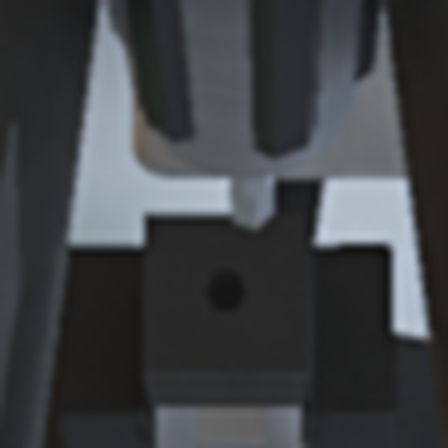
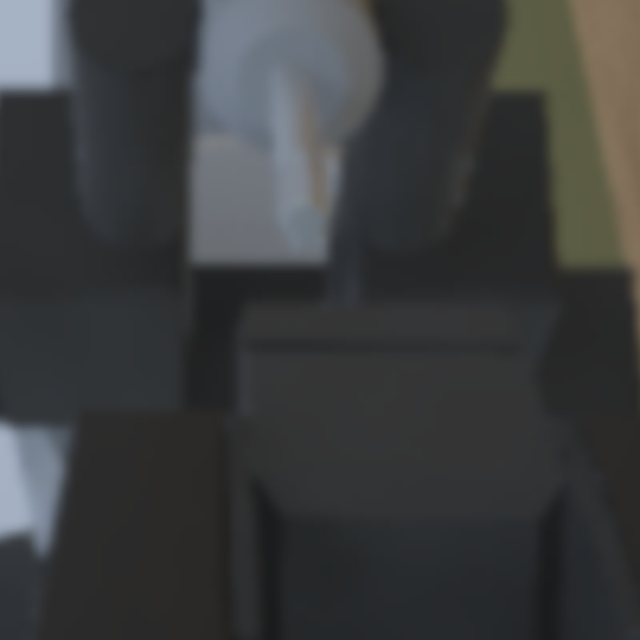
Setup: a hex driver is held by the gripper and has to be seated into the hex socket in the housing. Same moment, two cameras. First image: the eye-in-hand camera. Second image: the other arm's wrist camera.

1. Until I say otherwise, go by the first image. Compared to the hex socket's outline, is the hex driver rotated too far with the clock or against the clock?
with
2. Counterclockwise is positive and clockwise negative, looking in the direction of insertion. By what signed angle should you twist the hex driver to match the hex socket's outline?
+17.7°
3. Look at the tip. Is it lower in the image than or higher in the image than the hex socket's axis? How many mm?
0.1 mm higher
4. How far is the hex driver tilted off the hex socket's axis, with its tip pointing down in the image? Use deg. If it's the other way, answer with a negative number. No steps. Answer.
+2.2
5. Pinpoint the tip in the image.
(250, 206)
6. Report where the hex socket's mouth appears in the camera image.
(226, 291)
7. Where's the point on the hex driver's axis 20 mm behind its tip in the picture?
(248, 135)
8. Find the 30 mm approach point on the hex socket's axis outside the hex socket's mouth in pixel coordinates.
(223, 220)
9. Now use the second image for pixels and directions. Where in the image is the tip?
(305, 223)
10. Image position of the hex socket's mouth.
(370, 423)
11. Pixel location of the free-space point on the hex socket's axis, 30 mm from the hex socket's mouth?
(339, 246)
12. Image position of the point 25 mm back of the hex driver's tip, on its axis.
(295, 110)
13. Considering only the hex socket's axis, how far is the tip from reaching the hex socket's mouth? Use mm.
34.4 mm
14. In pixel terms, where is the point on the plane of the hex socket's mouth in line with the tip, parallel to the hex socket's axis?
(333, 420)
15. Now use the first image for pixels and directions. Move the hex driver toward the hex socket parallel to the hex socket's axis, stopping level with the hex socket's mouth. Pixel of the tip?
(249, 289)
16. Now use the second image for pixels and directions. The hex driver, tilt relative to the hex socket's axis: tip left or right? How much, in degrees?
1.1° left
